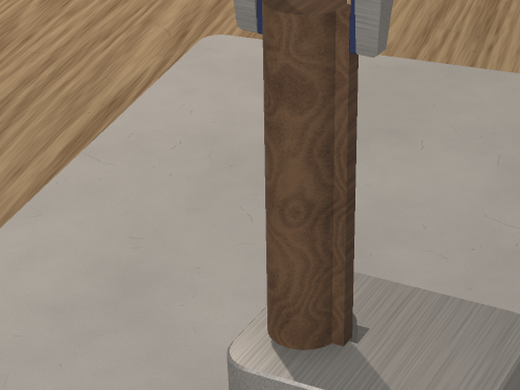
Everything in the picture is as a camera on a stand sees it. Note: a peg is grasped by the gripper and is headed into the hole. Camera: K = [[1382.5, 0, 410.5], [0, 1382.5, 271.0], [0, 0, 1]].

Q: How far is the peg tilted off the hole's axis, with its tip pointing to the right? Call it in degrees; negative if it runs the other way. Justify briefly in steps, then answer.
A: Tip at (304, 329)
50 mm back along its center line: (304, 189)
If it were straight, that would be at (301, 190)
The difference has a component of 3.3 px to the right
At about 3.38 px/mm, that's 3.3 / 3.38 = 1.0 mm
Its top leans asin(1.0 / 50) = 1° that way, so its tip points to the left
Final answer: -1
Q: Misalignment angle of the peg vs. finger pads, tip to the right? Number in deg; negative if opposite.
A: 0
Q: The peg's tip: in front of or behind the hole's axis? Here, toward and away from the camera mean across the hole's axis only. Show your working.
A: Tip at (304, 329), hole at (316, 323)
Gap along the axis ≈ 2.3 mm
Pushed straight in, it lands at (304, 334)
Its miss has a component of 11.5 px toward the viewer
Scale that way ≈ 1.78 px/mm
Offset = 11.5 / 1.78 = 6.5 mm
Final answer: In front
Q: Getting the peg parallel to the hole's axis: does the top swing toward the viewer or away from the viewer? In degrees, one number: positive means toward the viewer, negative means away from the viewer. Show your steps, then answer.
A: Tip at (304, 329)
50 mm back along its center line: (304, 189)
If it were straight, that would be at (301, 190)
The difference has a component of 1.1 px away from the viewer
At about 1.62 px/mm, that's 1.1 / 1.62 = 0.7 mm
Its top leans asin(0.7 / 50) = 1° that way, so its tip points toward the viewer
Final answer: 1
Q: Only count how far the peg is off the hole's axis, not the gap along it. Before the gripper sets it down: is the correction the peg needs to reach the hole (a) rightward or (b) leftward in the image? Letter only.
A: a
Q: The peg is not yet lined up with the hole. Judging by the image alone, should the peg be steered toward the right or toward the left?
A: Toward the right
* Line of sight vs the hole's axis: 56°
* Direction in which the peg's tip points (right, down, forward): [-0.04, 0.85, 0.52]
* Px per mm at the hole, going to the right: 3.1
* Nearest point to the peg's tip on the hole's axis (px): (315, 317)
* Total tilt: 1°
